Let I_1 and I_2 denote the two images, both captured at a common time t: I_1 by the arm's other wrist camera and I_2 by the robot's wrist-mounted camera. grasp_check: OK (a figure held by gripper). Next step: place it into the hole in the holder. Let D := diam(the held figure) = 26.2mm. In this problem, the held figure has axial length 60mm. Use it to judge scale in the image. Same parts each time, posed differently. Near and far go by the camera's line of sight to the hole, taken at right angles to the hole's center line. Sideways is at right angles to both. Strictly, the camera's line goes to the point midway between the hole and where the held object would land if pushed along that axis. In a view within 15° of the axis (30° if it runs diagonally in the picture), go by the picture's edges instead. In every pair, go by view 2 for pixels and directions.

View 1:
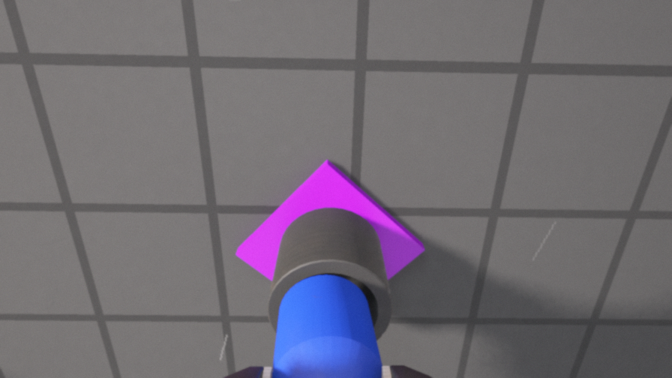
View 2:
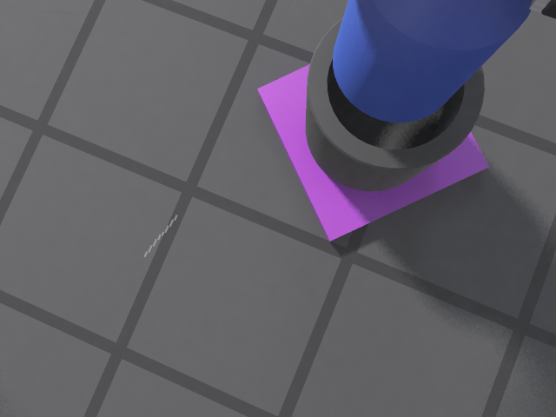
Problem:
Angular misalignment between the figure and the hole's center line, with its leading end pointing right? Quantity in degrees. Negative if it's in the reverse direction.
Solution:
-2
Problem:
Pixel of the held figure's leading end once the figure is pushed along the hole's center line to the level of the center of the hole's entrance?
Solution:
(391, 70)

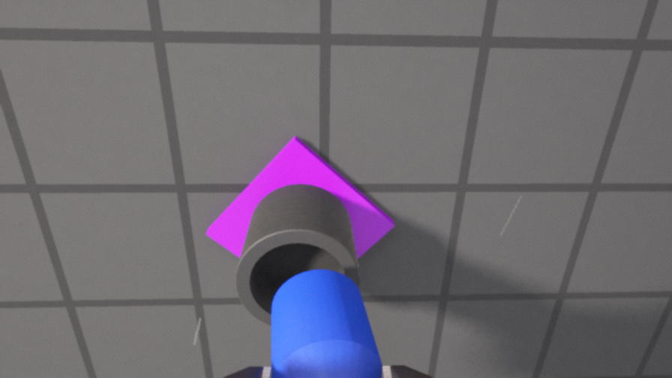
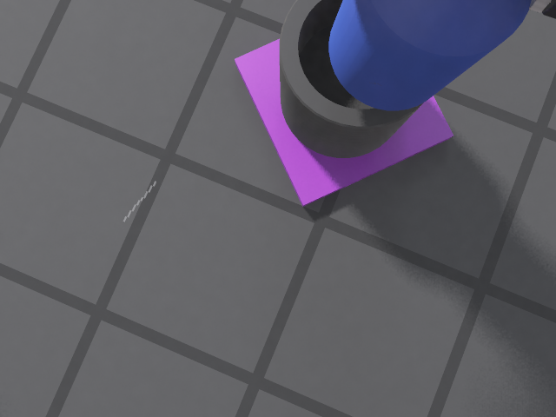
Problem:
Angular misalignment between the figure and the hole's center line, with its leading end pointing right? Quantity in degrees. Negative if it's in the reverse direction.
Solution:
-5
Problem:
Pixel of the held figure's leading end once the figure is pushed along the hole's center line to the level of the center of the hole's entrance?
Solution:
(382, 65)

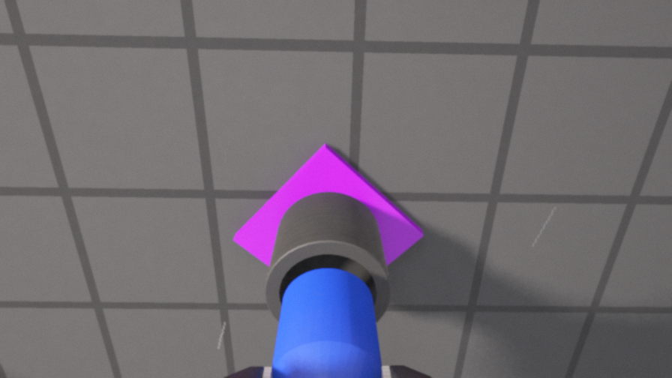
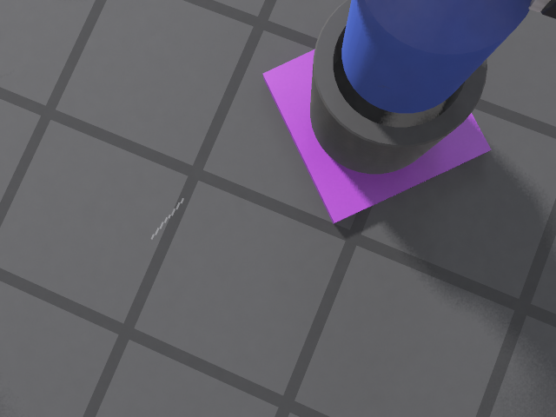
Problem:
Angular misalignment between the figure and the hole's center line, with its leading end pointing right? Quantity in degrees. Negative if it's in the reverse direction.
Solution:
0
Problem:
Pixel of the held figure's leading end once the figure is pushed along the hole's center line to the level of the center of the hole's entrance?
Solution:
(399, 62)

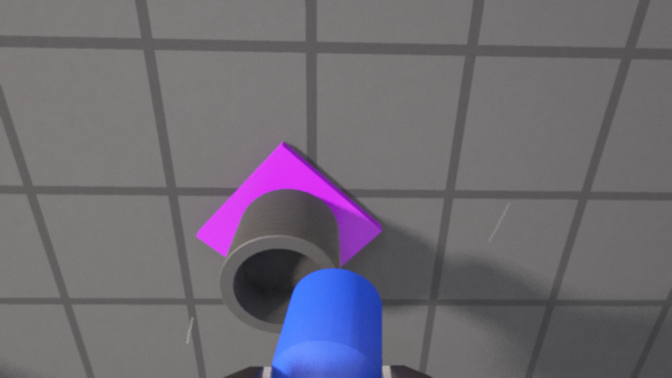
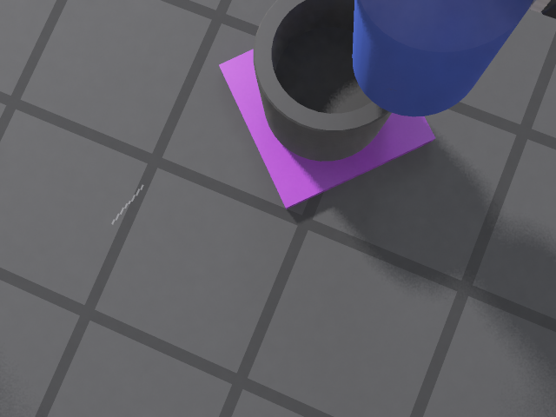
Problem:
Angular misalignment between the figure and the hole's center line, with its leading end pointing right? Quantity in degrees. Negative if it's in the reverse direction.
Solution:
7
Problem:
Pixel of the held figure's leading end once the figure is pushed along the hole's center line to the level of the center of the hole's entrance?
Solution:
(405, 74)
